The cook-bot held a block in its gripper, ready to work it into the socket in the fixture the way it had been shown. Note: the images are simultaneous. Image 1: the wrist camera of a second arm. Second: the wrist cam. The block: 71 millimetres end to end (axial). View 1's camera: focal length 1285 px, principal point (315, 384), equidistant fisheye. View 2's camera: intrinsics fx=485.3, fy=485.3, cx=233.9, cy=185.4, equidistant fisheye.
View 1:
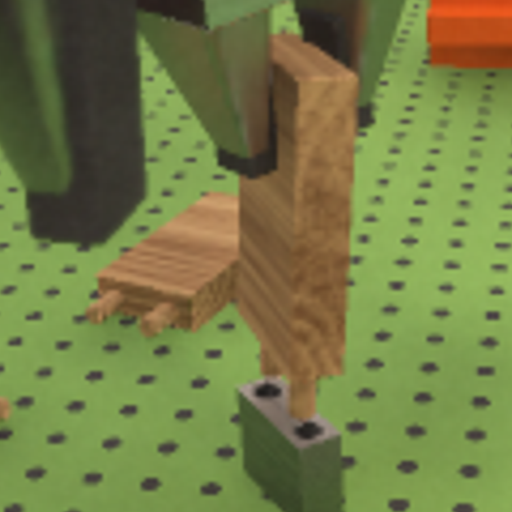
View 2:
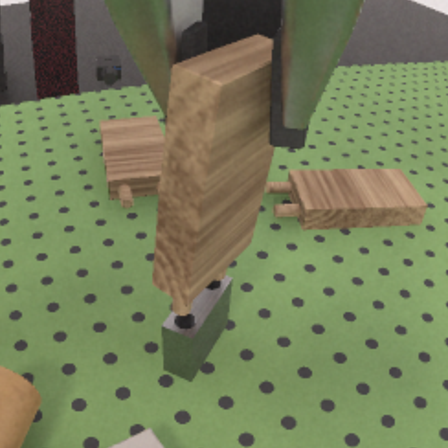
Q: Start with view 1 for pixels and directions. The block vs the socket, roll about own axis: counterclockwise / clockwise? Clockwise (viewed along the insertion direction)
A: Clockwise

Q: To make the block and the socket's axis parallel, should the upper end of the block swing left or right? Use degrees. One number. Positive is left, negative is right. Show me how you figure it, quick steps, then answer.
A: Lower end at (286, 393)
50 mm back along its center line: (293, 163)
If it were straight, that would be at (271, 168)
The difference has a component of 22.0 px right
At about 5.35 px/mm, that's 22.0 / 5.35 = 4.1 mm
Its upper end leans asin(4.1 / 50) = 5° that way, so its lower end points left
So: 5

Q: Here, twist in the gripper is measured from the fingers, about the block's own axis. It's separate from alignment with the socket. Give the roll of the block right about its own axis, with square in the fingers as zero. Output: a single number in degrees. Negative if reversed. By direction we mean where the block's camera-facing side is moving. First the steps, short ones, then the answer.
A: Across its lower end, its midline runs from (274, 395) to (298, 391)
Square in the fingers, that would run from (276, 397) to (296, 389)
So it's rolled about 19° left
So: -19

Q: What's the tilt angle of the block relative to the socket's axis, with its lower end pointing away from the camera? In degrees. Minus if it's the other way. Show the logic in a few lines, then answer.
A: If it were straight, the block would be seen about 57° from end-on
It's seen about 60° from end-on
Its upper end leans 60 - 57 = 3° away from the camera, so its lower end points towards the camera
So: -3

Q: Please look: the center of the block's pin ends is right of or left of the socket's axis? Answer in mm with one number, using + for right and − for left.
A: 0.2
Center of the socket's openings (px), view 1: (287, 409)
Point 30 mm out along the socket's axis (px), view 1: (278, 282)
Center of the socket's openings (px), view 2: (198, 300)
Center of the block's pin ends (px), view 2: (199, 291)
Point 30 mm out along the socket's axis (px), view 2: (202, 221)
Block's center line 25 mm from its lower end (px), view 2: (210, 227)
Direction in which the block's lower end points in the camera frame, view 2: [-0.16, 0.80, 0.58]
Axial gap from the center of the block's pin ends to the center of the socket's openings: 4.2 mm
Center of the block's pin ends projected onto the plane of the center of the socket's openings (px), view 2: (199, 301)
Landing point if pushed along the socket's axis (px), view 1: (288, 410)

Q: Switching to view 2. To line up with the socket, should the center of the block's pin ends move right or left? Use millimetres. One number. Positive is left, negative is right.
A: 0.0
